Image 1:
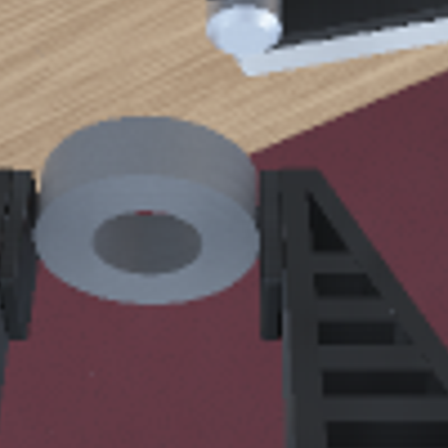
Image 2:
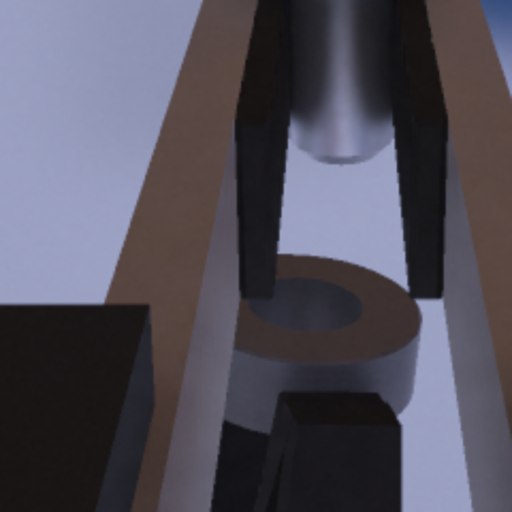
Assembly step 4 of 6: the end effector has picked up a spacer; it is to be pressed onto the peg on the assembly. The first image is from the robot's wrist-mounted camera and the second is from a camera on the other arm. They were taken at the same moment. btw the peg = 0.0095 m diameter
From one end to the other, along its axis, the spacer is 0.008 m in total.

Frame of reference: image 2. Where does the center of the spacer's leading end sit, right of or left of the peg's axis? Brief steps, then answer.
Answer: Leading end at [305, 303], peg at [341, 150]
Gap along the axis ≈ 21.7 mm
Pushed straight on, it lands at [303, 111]
Its miss has a component of 37.7 px left
Scale that way ≈ 10.29 px/mm
Offset = 37.7 / 10.29 = 3.7 mm
=> left
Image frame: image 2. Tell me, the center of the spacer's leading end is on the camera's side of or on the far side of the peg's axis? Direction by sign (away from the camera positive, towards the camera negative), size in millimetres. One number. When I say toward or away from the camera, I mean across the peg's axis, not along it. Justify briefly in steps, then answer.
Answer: Image 2: leading end at [305, 303], peg at [341, 150]
Image 1: leading end at [150, 184], peg at [243, 39]
Let g be the gap along the axis, d the offset away from image 2's camera, and s the offset to the right in image 2
s ≈ -3.7 mm
In image 2 it looks 16.1 mm out along the axis: 0.93 g - 0.38 d - 0.01 s = 16.1
In image 1 it looks -11.0 mm across the axis (right is positive): -0.96 d + 0.27 s = -11.0
Solving: g = 21.5 mm, d = 10.4 mm
=> 10.4
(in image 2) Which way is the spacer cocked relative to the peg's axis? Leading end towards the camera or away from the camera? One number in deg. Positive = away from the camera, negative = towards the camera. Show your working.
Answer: Leading end at [305, 303]
10 mm back along its center line: [297, 387]
If it were straight, that would be at [305, 386]
The difference has a component of 1.6 px towards the camera
At about 5.03 px/mm, that's 1.6 / 5.03 = 0.3 mm
Its back end leans asin(0.3 / 10) = 2° that way, so its leading end points away from the camera
=> 2
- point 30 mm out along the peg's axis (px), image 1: [246, 249]
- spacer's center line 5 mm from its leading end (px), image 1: [148, 219]
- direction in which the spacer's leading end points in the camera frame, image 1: [0.00, -0.77, 0.64]
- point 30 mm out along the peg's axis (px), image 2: [341, 427]
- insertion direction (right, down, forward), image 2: [0.00, -0.95, -0.32]
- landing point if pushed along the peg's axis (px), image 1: [155, 37]
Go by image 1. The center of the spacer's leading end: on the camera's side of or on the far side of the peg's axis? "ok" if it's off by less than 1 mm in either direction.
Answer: ok
